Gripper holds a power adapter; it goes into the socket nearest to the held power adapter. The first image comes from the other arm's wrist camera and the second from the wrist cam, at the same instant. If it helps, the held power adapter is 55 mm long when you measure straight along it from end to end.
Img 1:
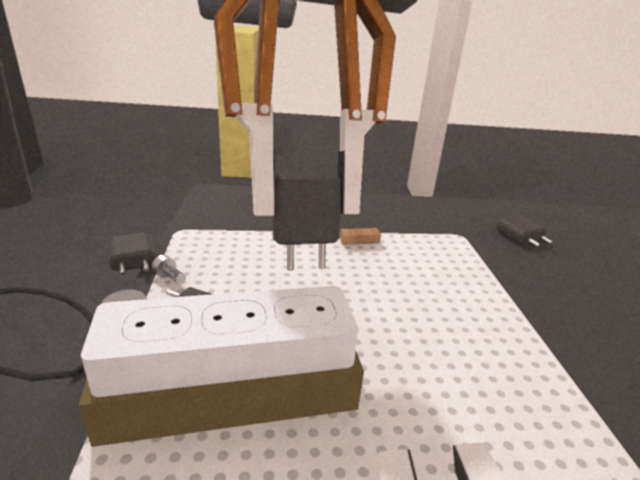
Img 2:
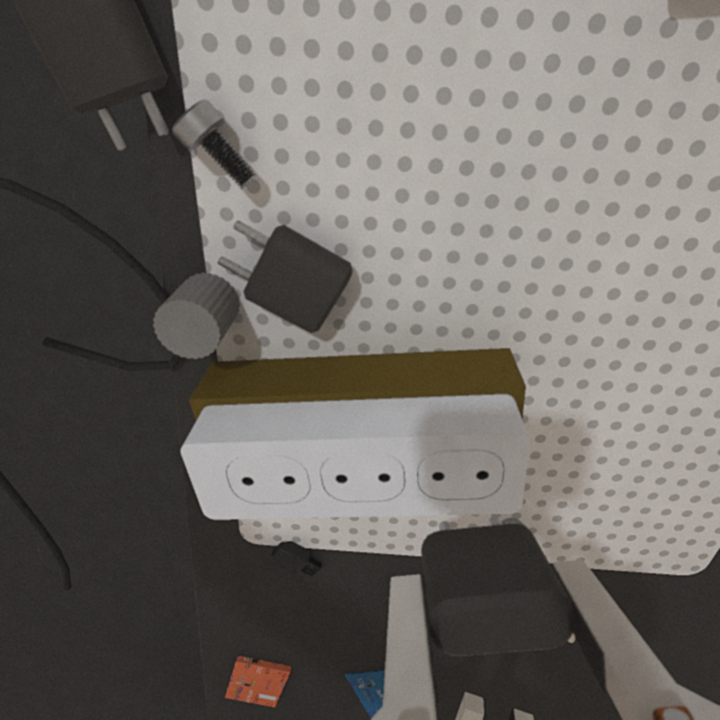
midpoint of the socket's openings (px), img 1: (305, 310)
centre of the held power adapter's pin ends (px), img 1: (306, 269)
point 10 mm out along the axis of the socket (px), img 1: (306, 296)
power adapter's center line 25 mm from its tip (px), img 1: (306, 227)
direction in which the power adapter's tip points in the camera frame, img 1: [-0.01, 0.99, 0.15]
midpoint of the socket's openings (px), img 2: (460, 475)
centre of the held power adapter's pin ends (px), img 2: (469, 523)
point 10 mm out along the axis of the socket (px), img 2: (463, 493)
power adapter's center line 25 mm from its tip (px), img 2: (482, 562)
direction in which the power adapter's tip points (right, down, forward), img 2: [0.04, -0.16, 0.99]
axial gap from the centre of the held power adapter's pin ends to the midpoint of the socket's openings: 27.5 mm
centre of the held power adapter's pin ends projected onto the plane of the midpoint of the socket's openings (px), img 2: (460, 470)
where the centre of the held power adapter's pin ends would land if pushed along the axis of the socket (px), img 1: (304, 306)
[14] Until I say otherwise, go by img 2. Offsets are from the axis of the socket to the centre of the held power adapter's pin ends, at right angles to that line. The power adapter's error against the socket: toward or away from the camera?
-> Toward
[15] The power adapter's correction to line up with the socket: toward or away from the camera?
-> Away
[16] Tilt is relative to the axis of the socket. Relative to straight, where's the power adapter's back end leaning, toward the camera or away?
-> It's leaning toward the camera.
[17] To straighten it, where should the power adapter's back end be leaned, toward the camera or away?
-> It should be leaned away from the camera.
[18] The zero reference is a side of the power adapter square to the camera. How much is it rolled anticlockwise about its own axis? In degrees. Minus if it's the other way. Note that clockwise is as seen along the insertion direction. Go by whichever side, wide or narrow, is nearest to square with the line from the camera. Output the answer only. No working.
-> -11.0
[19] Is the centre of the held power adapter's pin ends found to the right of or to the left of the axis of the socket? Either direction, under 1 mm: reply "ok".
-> ok
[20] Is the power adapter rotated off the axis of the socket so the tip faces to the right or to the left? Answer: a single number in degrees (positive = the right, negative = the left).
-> -4.4
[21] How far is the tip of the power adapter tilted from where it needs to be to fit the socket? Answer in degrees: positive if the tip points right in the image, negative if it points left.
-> -4.4°
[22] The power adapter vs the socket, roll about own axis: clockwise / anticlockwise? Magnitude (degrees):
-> anticlockwise, 3.7 degrees
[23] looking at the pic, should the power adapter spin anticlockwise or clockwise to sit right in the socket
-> clockwise
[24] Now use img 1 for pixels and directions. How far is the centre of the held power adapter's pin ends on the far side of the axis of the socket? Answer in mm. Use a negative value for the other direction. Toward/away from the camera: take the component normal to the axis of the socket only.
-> 3.1
